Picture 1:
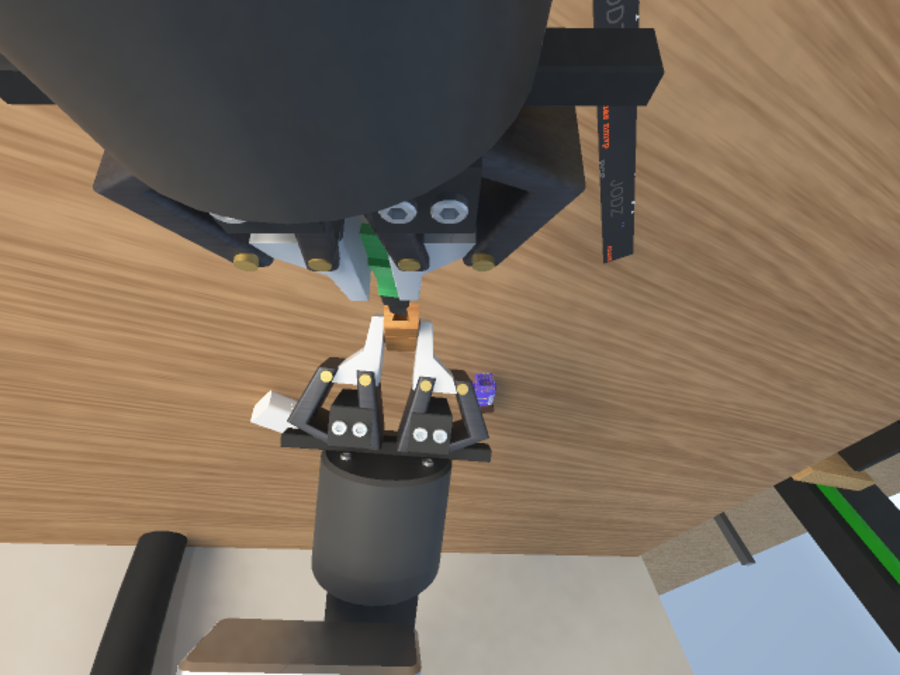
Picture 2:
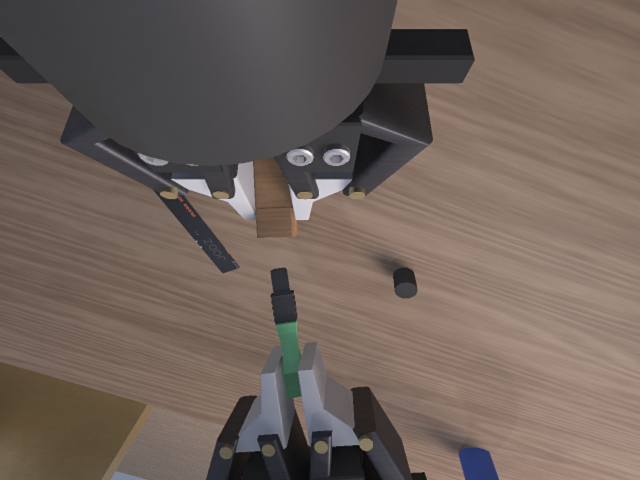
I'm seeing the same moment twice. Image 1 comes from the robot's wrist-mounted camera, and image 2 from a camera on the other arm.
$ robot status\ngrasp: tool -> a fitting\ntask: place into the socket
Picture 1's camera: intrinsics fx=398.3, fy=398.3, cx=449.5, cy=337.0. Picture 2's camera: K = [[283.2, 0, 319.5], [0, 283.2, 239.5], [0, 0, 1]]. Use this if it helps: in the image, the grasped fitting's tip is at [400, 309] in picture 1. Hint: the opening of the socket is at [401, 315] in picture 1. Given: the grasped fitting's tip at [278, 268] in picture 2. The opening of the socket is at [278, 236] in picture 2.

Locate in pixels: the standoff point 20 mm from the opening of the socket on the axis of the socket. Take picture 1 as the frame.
[400, 293]

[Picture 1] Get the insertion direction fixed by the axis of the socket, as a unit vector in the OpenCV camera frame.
[-0.11, 0.32, 0.94]

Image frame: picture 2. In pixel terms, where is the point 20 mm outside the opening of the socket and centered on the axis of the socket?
[280, 288]

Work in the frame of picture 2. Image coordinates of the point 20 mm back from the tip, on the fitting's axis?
[286, 320]

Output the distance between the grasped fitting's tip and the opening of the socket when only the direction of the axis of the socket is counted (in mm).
12

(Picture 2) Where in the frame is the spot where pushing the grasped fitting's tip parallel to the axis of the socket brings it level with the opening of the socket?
[277, 236]

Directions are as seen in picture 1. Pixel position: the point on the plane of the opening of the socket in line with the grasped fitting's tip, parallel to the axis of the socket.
[400, 321]

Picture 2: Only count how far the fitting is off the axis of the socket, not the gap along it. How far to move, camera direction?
2 mm away from the camera.

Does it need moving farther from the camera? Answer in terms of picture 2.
Yes.

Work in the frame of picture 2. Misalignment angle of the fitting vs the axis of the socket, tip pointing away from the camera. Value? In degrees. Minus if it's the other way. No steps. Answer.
+1

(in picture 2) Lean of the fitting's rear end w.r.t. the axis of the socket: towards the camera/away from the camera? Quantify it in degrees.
1 deg towards
